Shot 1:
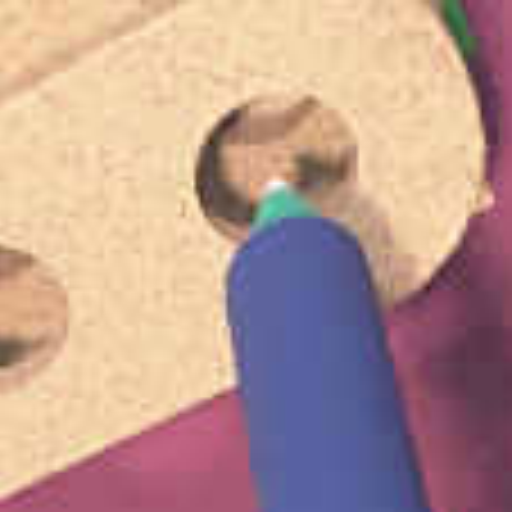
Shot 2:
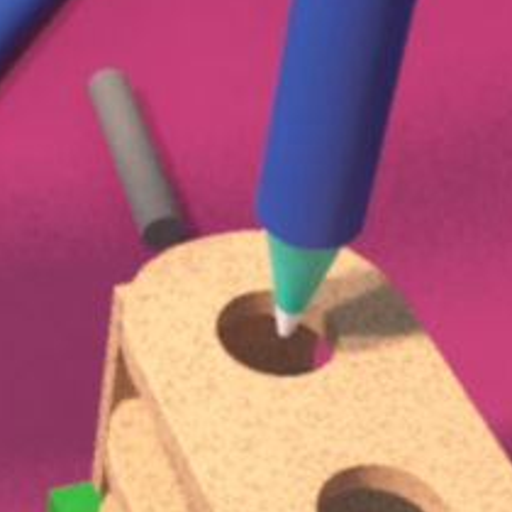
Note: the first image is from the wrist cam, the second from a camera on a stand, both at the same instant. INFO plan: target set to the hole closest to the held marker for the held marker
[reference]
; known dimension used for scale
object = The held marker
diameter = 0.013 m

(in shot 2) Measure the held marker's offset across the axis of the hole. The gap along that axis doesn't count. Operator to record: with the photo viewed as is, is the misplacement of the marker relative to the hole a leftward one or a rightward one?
Rightward
